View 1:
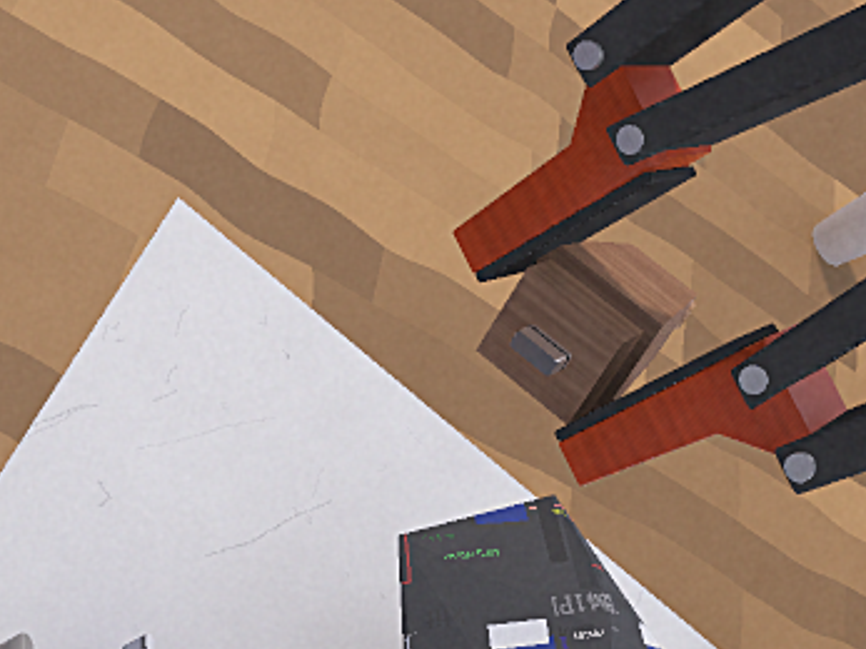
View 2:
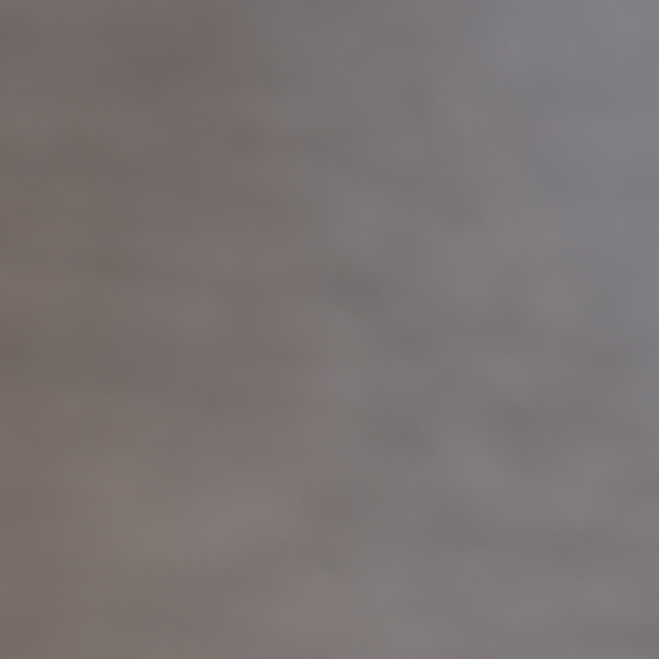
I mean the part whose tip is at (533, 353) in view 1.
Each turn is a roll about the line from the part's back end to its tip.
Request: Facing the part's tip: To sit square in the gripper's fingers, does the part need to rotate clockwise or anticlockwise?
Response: clockwise
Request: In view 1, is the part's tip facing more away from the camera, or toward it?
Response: toward
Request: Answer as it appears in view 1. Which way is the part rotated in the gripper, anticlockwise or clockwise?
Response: anticlockwise
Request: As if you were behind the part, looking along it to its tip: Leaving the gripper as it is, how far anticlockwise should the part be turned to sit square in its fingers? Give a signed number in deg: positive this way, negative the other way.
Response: 25.6
